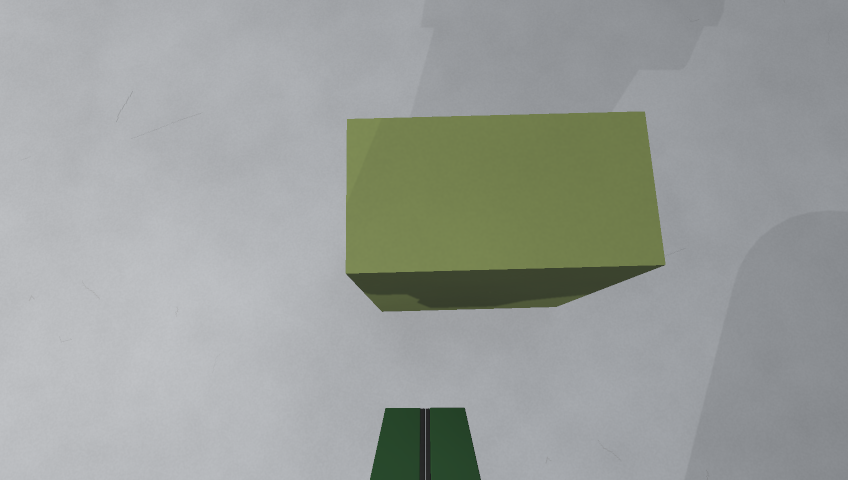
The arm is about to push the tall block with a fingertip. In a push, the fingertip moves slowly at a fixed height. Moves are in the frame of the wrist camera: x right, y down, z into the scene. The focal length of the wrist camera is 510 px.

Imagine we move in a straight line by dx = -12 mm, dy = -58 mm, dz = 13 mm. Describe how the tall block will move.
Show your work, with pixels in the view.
The push goes from (425, 437) to (383, 222).
In the view, it goes mostly up.
The center of mass is at (479, 237).
The push's line passes left of the center of mass.
Pushing up, left of the center of mass, turns it clockwise.
Answer: It slides, and turns clockwise by about 45° (seen from above).

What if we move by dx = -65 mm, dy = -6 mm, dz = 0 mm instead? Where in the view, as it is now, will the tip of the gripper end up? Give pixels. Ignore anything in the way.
(183, 414)

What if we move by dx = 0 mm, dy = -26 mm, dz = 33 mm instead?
(425, 321)

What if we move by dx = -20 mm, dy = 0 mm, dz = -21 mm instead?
(335, 472)

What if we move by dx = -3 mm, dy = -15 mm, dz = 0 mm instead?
(412, 382)

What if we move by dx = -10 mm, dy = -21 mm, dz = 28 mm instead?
(393, 339)

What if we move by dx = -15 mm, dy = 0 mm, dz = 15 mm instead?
(372, 418)
